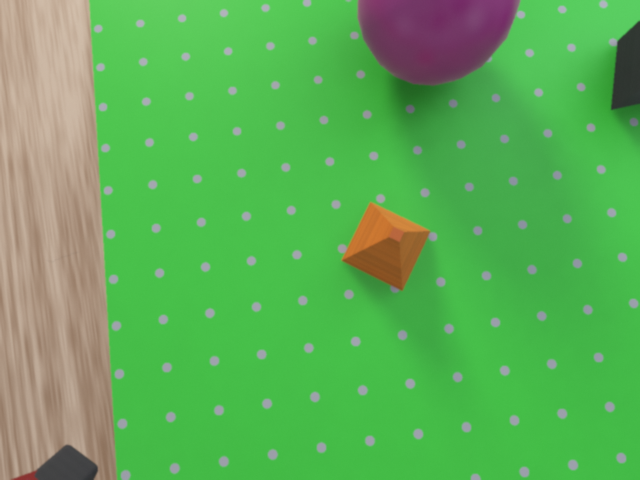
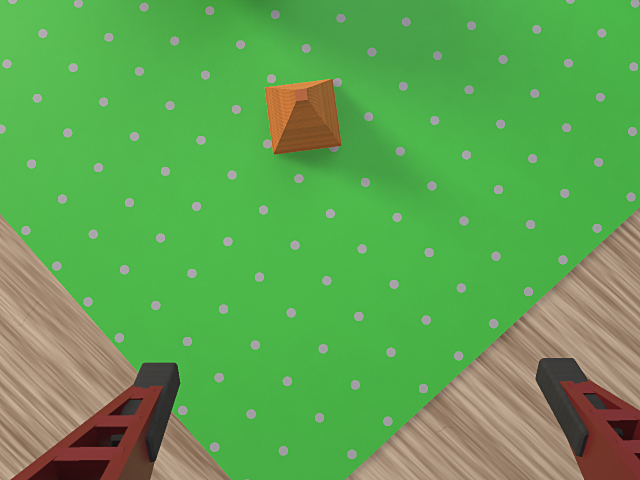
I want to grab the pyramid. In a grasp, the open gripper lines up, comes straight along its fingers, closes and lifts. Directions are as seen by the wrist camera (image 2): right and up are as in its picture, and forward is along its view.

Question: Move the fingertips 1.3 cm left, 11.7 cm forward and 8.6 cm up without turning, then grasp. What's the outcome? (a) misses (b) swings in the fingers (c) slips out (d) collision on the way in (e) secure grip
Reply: e

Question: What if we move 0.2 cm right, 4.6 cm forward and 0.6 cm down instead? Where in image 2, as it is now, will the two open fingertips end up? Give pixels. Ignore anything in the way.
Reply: [223, 355] and [486, 352]

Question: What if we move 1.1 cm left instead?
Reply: [131, 373] and [488, 368]

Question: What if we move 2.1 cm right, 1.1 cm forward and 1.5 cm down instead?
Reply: [270, 421] and [600, 417]

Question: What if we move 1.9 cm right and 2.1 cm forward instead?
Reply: [269, 354] and [575, 351]

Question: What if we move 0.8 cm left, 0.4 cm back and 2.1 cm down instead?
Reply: [139, 467] and [507, 462]

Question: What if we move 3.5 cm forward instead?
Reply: [209, 344] and [490, 341]
